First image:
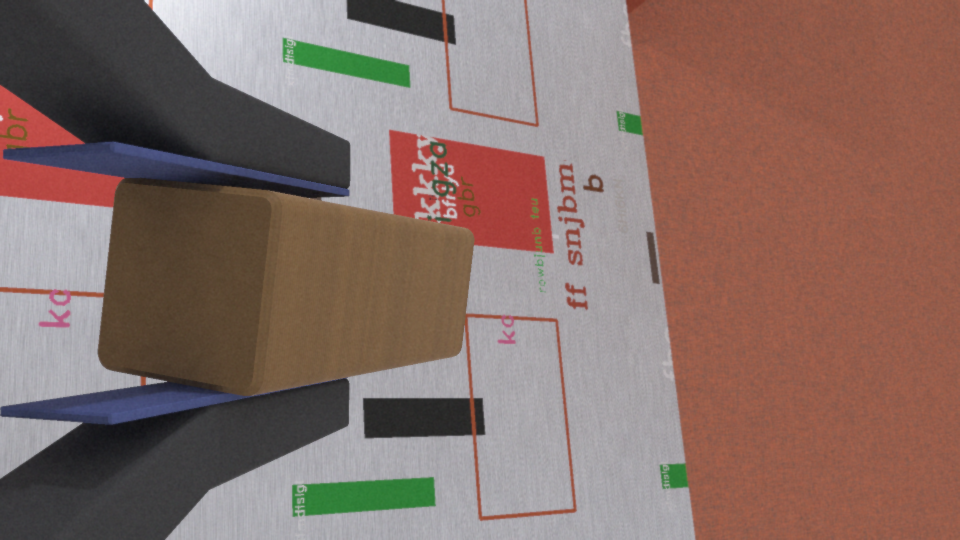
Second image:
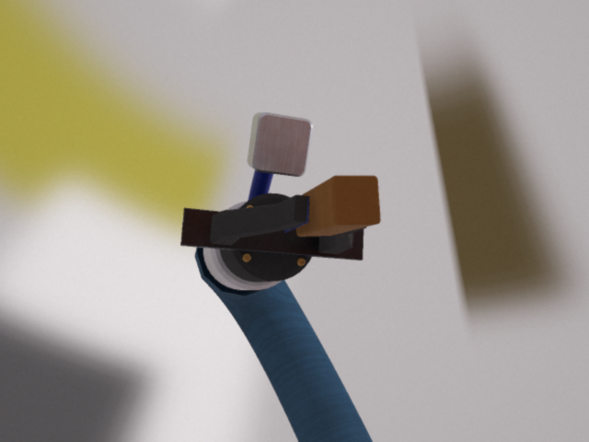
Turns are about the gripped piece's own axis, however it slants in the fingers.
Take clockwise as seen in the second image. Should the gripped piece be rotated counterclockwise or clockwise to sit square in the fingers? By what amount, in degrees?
Clockwise, 7°
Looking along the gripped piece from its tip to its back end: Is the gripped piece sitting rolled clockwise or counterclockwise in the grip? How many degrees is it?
Counterclockwise, 7°
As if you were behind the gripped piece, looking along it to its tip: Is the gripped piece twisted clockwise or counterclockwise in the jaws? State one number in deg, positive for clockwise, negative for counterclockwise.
7
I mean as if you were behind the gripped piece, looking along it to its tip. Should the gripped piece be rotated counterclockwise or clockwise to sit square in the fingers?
Counterclockwise
